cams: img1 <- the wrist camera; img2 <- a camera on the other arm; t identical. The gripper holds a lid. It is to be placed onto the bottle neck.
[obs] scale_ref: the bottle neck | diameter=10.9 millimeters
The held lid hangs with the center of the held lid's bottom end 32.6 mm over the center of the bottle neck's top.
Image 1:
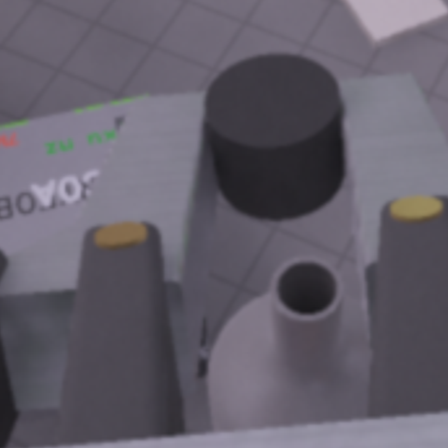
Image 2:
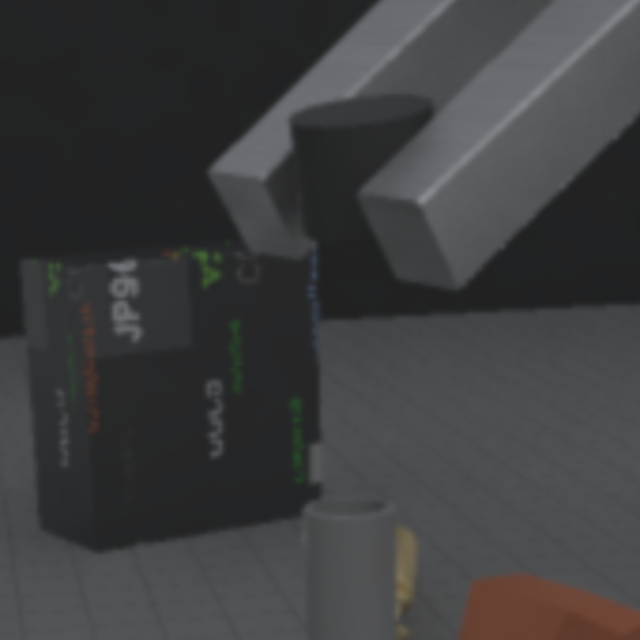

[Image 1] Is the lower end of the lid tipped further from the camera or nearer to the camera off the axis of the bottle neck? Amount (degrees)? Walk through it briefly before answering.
If it were straight, the lid would be seen about 34° from end-on
It's seen about 44° from end-on
Its tail end leans 44 - 34 = 10° further from the camera, so its lower end points nearer to the camera
So: Nearer, 10 degrees

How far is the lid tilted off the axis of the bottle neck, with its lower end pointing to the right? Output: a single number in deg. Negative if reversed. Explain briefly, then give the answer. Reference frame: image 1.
Lower end at [281, 174]
10 mm back along its center line: [274, 115]
If it were straight, that would be at [280, 126]
The difference has a component of 7.0 px to the left
At about 8.54 px/mm, that's 7.0 / 8.54 = 0.8 mm
Its tail end leans asin(0.8 / 10) = 5° that way, so its lower end points to the right
So: 5

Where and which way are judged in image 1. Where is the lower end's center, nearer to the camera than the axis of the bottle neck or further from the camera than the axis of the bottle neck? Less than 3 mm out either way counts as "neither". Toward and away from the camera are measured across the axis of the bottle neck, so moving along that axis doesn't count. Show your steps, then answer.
Image 1: lower end at [281, 174], bottle neck at [307, 288]
Image 2: lower end at [372, 225], bottle neck at [349, 506]
Let g be the gap along the axis, d the offset away from image 1's camera, and s the offset to the right in image 1
s ≈ -3.6 mm
In image 1 it looks 13.9 mm out along the axis: 0.47 g + 0.88 d + 0.02 s = 13.9
In image 2 it looks 31.3 mm out along the axis: 0.97 g - 0.13 d + 0.18 s = 31.3
Solving: g = 32.7 mm, d = -1.6 mm
So: neither
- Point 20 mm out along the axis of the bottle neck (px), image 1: [308, 216]
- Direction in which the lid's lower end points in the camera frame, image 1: [0.06, 0.69, 0.72]
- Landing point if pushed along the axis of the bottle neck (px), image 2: [378, 509]
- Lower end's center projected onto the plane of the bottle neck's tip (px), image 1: [282, 297]

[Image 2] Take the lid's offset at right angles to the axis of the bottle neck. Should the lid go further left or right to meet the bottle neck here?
left

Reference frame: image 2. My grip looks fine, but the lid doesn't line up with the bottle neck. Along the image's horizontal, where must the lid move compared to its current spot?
To the left of it.

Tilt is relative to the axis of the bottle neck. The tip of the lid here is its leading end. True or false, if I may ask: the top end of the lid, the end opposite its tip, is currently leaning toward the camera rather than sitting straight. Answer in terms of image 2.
True

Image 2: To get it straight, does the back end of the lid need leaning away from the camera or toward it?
Away from the camera
